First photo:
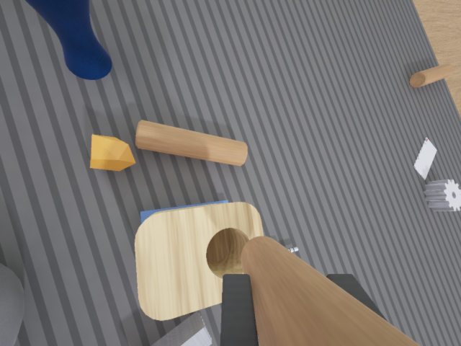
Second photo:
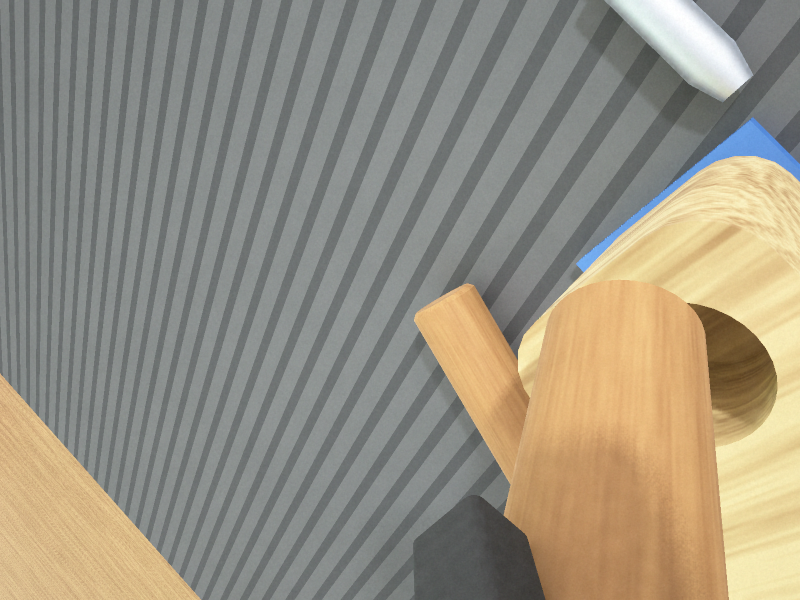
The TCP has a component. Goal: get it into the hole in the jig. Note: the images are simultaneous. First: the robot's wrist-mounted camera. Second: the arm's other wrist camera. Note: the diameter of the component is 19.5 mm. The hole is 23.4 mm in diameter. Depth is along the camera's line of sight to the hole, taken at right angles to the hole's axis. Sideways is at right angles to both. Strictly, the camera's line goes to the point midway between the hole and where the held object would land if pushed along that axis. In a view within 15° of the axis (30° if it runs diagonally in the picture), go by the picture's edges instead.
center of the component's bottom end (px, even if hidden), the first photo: (262, 257)
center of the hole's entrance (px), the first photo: (229, 252)
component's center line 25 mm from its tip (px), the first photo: (275, 277)
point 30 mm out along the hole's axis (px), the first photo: (259, 272)
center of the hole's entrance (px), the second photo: (681, 377)
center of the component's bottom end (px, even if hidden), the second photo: (622, 334)
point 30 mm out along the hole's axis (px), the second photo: (631, 504)
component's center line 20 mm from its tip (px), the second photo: (613, 454)
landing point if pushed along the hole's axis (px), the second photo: (639, 307)
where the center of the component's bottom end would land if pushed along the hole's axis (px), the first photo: (252, 253)
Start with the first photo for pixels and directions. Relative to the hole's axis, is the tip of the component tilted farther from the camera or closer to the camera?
farther
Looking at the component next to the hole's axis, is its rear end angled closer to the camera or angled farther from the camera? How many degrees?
16.8° closer
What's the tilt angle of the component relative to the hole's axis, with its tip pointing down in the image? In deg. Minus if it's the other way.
-9.5
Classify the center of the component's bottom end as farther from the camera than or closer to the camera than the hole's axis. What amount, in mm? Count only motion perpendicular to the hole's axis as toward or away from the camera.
11 mm farther
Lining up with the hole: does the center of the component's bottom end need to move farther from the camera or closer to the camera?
closer
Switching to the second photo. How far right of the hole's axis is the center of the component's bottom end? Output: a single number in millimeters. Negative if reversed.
-9
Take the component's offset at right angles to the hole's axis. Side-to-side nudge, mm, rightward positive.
9 mm
